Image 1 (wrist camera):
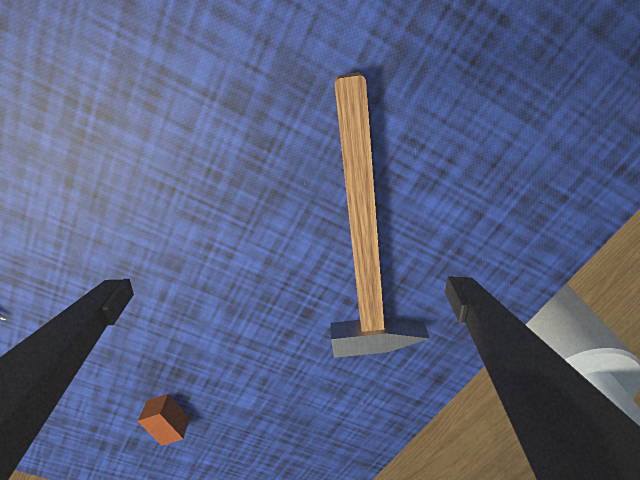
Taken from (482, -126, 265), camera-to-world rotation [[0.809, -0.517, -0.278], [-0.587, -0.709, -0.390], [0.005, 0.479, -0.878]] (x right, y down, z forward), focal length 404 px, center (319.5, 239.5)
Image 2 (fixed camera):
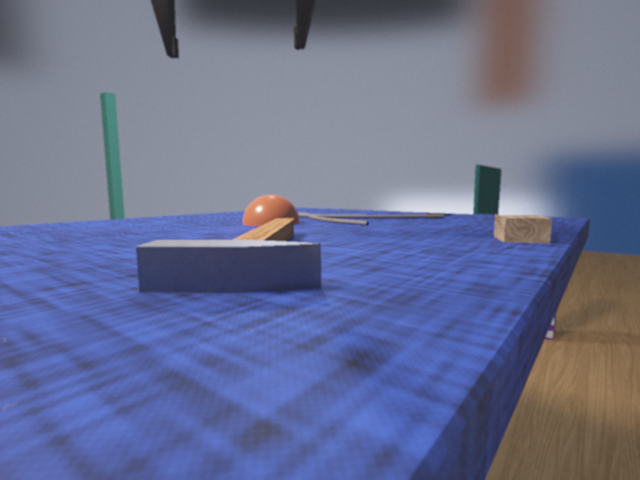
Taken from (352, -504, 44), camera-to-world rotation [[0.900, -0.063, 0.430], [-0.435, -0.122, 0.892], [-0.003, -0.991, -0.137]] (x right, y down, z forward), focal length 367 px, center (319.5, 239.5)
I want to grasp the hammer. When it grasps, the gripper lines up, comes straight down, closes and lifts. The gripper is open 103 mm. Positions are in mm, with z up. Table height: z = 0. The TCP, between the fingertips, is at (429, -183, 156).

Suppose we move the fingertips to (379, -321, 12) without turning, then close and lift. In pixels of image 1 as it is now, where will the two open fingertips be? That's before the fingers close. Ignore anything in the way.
(293, 327) and (420, 326)

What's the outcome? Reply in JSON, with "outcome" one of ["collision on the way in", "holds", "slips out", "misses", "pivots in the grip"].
{"outcome": "holds"}

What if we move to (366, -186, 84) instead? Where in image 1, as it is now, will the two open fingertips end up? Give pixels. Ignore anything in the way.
(110, 269) and (304, 268)

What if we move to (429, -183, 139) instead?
(150, 259) and (433, 257)

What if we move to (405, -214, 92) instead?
(198, 277) and (398, 276)

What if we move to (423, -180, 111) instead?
(160, 228) and (401, 227)
